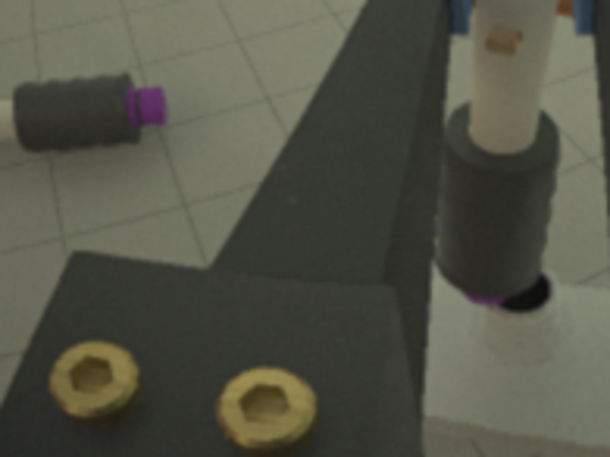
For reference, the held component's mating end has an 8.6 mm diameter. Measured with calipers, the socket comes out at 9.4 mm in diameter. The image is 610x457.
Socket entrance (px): (520, 289)
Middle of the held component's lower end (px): (485, 285)
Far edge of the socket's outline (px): (519, 267)
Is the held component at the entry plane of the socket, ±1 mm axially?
Yes
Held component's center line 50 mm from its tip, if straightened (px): (475, 33)
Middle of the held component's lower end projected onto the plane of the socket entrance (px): (485, 287)
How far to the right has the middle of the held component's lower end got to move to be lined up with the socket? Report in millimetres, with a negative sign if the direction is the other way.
+5.5
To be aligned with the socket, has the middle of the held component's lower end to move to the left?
No
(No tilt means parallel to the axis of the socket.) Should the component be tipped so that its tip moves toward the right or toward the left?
Its tip should move toward the right.
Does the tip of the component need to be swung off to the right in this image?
Yes.
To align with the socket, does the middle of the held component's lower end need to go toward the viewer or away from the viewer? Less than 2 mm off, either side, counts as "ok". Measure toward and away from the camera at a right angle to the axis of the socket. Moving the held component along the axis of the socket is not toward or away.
ok
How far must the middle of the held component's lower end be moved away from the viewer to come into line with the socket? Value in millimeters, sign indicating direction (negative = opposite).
-0.4
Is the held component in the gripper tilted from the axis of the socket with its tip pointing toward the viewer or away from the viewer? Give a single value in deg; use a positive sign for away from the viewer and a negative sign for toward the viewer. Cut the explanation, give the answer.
+1
